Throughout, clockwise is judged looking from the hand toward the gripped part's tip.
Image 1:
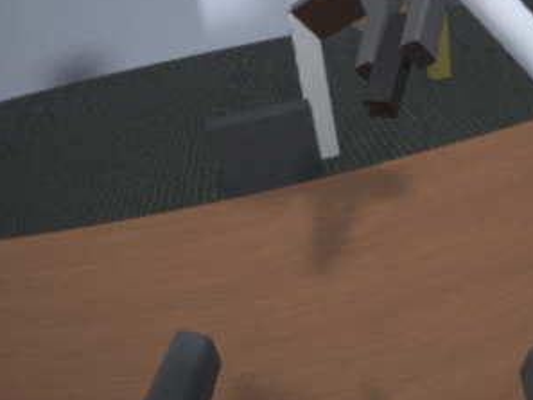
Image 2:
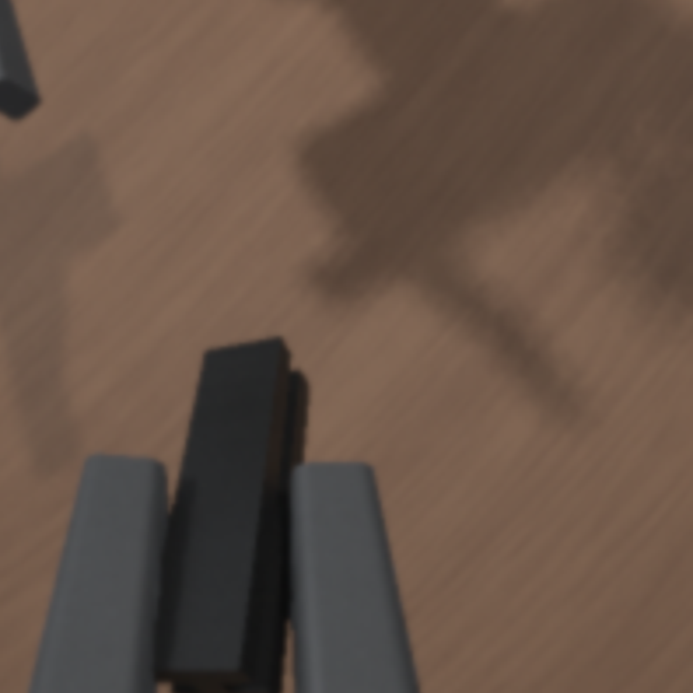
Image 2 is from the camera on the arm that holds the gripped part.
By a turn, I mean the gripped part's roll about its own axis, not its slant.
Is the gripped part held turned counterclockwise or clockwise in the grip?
counterclockwise
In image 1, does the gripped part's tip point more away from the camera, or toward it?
toward
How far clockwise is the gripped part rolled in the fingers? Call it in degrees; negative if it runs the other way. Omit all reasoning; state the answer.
-25
